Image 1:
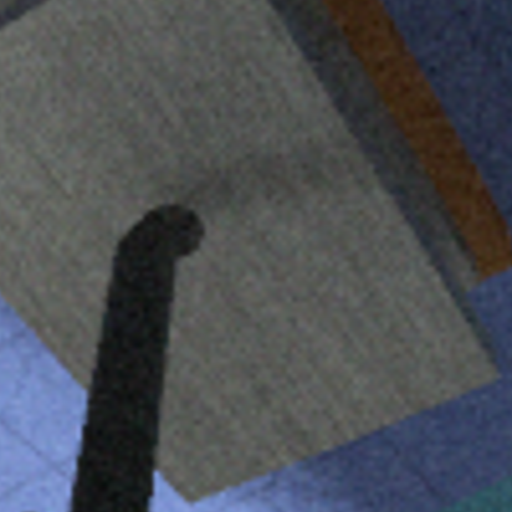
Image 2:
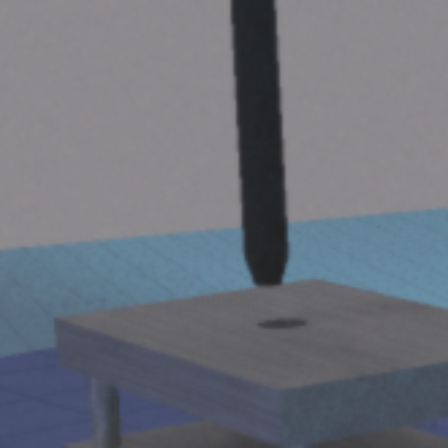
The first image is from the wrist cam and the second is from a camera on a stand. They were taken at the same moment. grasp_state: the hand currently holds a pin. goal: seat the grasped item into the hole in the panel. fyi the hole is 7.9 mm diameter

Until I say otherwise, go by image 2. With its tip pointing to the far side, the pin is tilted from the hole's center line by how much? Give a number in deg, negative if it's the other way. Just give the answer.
0.4
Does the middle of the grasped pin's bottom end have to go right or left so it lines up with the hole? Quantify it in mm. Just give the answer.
1.9 mm right
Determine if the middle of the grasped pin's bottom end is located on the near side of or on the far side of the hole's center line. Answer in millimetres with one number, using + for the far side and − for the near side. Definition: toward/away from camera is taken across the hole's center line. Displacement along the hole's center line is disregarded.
3.5
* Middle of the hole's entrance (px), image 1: (171, 231)
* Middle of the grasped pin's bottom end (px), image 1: (149, 234)
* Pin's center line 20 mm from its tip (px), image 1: (133, 345)
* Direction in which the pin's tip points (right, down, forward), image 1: [0.01, -0.58, 0.81]
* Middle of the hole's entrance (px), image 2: (282, 323)
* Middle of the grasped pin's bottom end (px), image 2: (267, 284)
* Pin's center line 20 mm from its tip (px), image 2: (261, 158)
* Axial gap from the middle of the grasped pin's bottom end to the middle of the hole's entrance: 5.8 mm
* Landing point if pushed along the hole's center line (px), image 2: (270, 320)
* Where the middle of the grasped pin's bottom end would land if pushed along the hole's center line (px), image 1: (154, 207)
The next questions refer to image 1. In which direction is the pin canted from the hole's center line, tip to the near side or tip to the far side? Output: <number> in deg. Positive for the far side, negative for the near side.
-0.3
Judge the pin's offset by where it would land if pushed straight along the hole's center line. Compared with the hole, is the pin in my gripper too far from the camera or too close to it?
It's too close to the camera.
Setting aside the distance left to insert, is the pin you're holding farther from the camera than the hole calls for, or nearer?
Nearer
